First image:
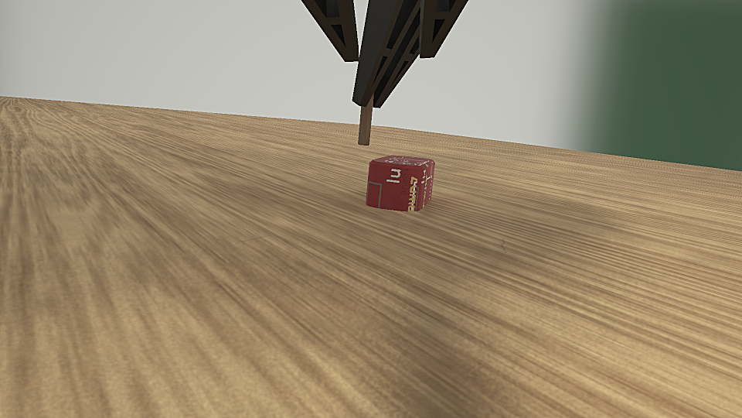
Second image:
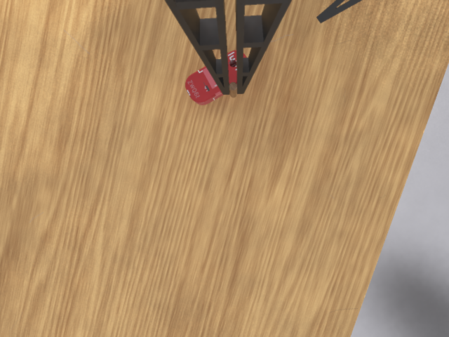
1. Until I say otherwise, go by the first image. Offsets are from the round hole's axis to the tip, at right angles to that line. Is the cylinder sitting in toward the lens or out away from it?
out
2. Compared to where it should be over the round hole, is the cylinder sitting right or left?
left
